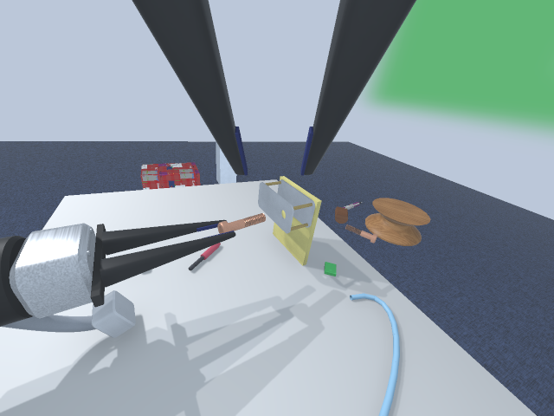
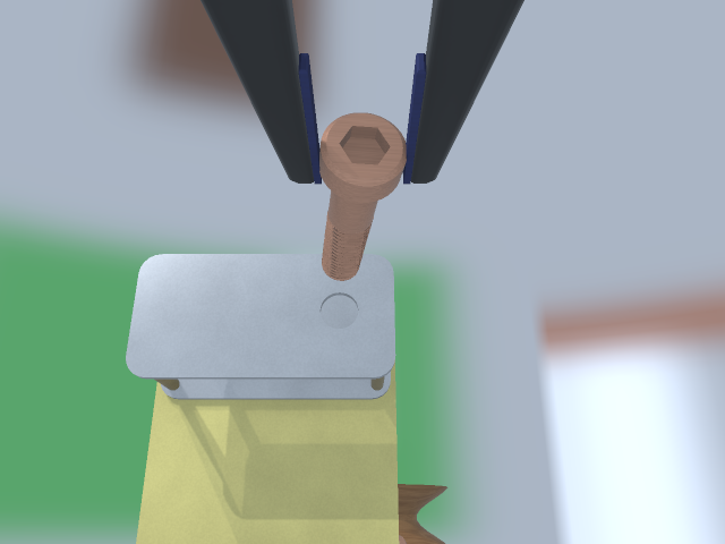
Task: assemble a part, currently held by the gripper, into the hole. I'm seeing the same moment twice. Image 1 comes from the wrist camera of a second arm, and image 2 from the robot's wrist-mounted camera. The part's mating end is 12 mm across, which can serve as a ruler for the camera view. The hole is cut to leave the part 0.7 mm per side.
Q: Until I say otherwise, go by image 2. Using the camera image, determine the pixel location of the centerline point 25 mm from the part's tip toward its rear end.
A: x=348, y=226
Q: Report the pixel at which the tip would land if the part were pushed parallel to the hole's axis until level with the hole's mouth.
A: x=343, y=300
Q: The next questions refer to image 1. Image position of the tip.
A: x=263, y=217
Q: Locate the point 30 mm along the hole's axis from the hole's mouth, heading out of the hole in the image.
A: x=264, y=218
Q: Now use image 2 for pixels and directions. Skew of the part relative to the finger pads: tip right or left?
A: left
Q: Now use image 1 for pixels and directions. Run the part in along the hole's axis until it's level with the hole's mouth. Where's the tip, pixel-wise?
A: x=283, y=212
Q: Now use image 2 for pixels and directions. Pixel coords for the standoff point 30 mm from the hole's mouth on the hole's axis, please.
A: x=335, y=279
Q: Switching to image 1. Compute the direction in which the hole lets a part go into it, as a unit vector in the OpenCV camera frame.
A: [0.85, -0.18, 0.50]
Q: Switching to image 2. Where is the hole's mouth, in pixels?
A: x=339, y=310
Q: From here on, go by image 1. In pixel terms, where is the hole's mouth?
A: x=282, y=214
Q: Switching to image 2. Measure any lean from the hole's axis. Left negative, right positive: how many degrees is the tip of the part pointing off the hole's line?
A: -6.7°
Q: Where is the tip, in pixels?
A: x=340, y=263
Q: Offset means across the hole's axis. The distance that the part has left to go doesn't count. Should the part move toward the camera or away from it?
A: toward
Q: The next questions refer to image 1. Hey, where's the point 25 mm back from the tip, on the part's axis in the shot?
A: x=247, y=222
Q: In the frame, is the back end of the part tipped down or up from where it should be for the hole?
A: down
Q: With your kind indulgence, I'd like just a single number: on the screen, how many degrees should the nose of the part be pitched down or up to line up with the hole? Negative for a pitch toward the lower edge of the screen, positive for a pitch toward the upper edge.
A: -3.5°
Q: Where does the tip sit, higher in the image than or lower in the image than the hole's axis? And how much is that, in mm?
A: 2.2 mm higher
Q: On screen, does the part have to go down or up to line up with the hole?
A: Down
